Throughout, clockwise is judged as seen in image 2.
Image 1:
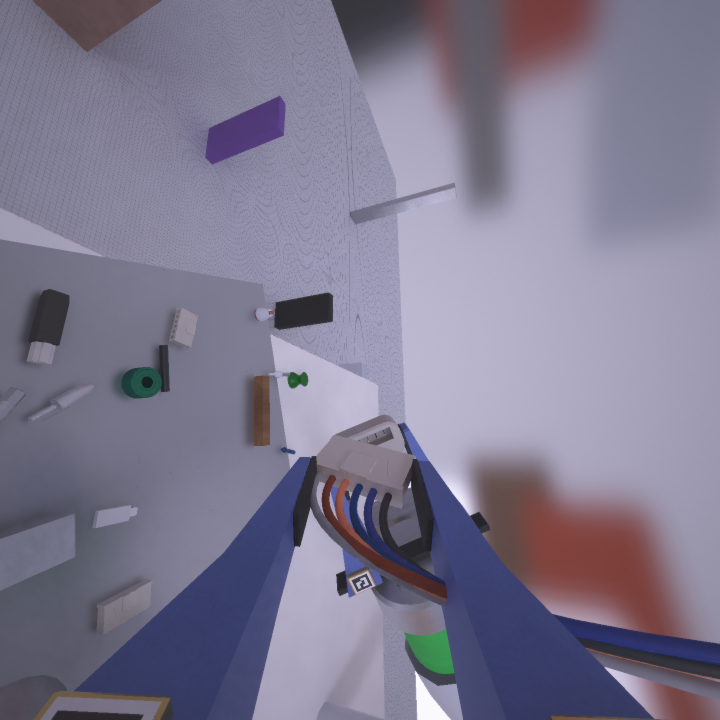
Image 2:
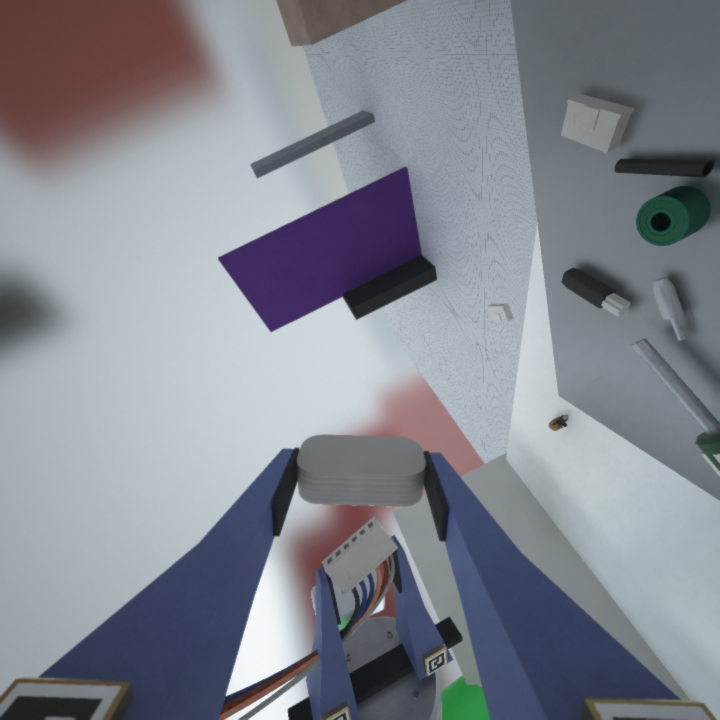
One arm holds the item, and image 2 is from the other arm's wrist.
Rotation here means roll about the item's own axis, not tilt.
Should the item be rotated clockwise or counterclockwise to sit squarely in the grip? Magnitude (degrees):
2° counterclockwise
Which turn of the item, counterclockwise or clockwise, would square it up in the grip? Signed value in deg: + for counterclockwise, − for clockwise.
2
